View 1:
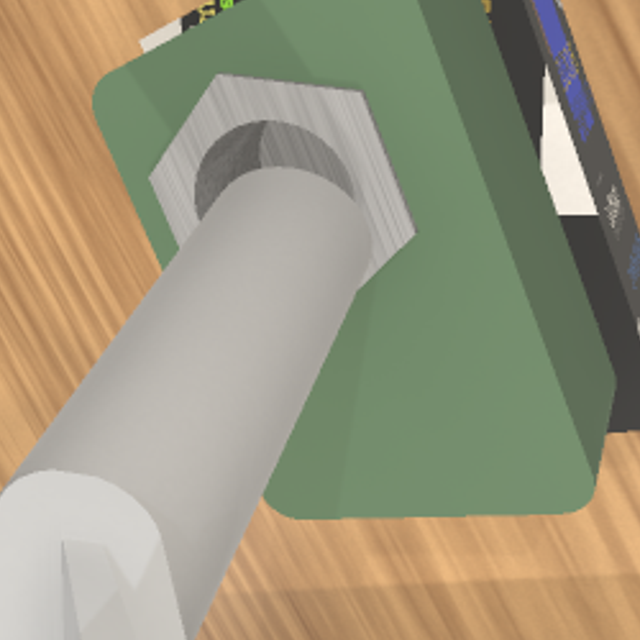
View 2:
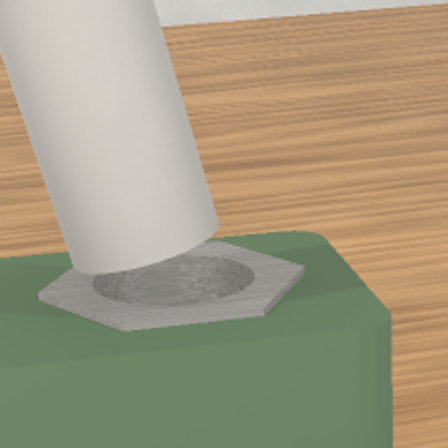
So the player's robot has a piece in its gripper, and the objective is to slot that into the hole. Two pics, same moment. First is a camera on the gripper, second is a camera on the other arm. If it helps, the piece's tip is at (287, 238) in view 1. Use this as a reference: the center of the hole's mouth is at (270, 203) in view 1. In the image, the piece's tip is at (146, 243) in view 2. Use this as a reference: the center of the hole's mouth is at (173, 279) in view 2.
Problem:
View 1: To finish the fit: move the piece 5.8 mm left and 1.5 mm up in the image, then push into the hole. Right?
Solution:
No. Tilt the piece's tail end 5° left and 12° up in the image, pivoting on its tip. Then make that move, and slide it straight in.
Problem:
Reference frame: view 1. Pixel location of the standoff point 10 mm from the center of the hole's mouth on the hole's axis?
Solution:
(242, 224)
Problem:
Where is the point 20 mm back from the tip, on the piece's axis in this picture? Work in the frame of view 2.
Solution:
(105, 114)
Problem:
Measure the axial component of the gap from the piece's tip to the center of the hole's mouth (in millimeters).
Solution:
7.3
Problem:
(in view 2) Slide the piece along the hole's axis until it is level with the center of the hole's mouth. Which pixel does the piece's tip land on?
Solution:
(150, 290)
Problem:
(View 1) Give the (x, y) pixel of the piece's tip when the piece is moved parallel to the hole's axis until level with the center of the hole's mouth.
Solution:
(306, 221)
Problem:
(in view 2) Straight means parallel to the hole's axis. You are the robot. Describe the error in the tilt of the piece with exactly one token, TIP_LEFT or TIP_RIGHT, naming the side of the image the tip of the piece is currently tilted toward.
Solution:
TIP_RIGHT
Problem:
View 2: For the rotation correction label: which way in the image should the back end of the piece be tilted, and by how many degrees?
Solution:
Right, 13°
